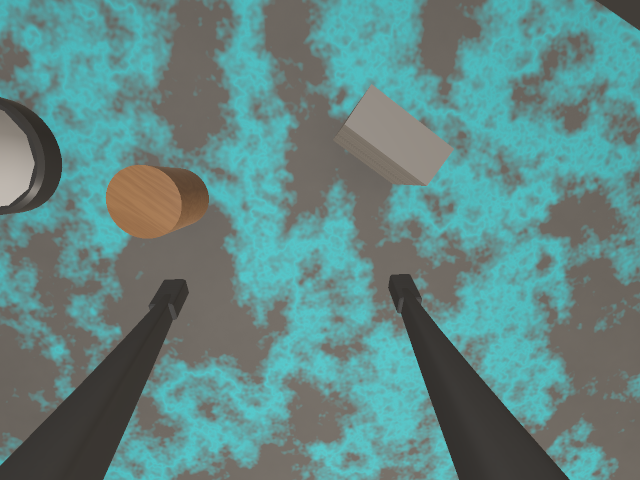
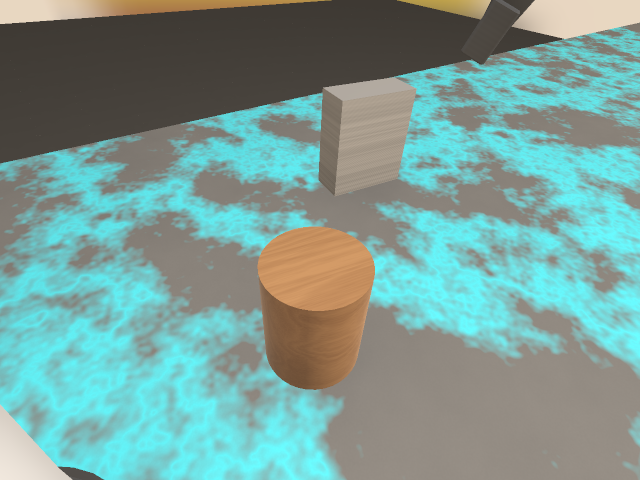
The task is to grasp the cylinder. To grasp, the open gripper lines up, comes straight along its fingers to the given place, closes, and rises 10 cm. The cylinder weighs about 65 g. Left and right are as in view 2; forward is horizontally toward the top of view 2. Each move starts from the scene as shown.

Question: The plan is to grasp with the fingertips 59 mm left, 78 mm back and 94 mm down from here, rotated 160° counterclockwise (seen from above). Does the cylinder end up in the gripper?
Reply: Yes.

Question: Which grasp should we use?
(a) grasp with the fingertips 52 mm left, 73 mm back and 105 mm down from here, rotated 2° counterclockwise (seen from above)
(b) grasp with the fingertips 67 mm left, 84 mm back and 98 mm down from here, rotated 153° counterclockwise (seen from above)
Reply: (b)

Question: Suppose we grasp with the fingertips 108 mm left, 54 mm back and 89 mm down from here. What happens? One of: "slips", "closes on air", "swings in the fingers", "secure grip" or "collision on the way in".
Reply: closes on air
